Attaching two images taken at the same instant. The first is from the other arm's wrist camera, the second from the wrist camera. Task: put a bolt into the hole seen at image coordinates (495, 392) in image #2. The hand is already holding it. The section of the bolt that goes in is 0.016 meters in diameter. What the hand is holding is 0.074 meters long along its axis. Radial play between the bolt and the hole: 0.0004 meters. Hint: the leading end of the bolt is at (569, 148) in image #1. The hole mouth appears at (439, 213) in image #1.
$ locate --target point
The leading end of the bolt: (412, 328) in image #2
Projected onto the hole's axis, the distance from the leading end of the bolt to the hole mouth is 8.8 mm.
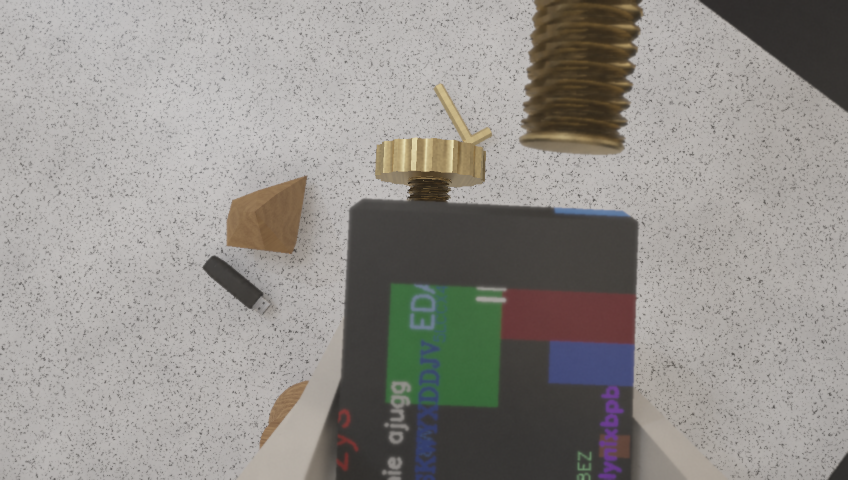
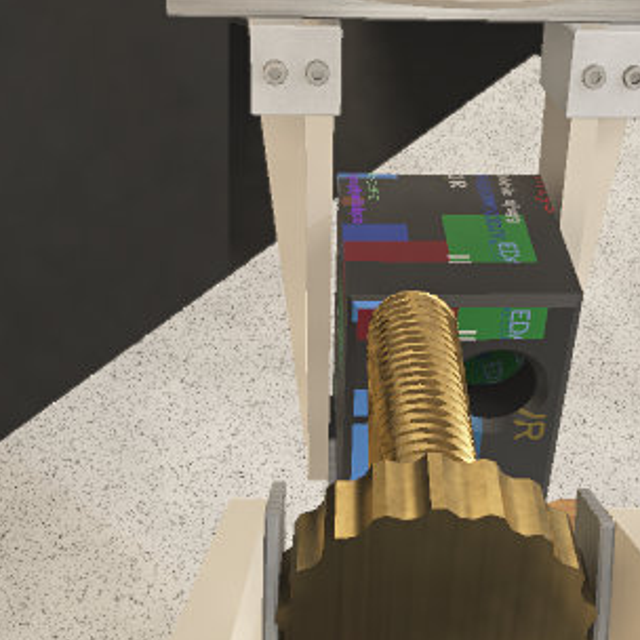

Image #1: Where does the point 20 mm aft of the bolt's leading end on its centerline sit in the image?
(587, 12)
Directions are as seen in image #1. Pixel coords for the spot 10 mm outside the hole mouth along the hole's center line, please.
(442, 160)
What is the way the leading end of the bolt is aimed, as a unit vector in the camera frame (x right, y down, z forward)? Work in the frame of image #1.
[-0.11, 0.99, 0.08]
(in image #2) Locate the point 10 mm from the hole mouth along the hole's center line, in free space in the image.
(503, 426)
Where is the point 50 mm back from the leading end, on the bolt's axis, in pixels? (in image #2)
(426, 507)
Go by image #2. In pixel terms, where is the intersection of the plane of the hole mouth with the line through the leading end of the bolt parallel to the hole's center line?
(408, 299)
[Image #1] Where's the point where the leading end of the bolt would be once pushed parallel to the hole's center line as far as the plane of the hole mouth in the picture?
(567, 206)
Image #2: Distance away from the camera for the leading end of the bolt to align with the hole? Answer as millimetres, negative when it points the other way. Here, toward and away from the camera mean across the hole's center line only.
25.4
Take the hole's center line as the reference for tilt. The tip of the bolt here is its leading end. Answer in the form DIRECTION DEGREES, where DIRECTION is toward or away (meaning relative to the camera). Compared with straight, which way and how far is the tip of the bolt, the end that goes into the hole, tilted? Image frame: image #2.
away 7
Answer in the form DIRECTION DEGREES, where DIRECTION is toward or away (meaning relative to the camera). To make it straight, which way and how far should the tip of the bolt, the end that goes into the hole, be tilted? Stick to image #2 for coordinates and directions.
toward 7
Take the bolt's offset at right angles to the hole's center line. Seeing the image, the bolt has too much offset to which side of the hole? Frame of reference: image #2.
The left
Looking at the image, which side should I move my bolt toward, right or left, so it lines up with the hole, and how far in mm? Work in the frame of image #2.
Right, 12.6 mm
